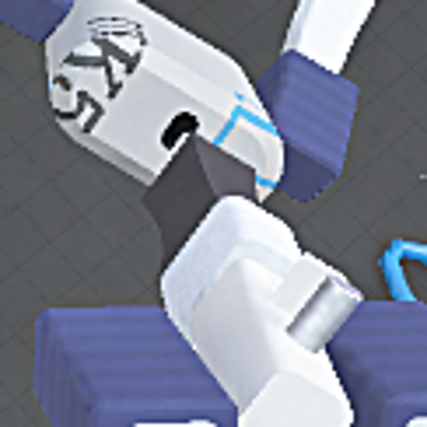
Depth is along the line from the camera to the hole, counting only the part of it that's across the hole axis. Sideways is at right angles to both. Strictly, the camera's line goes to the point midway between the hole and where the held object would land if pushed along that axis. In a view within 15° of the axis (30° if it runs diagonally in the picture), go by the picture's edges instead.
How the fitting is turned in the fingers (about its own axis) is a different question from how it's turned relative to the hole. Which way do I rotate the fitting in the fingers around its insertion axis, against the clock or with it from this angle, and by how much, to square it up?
Against the clock, 31°

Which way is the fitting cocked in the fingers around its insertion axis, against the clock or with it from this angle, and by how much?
With the clock, 31°
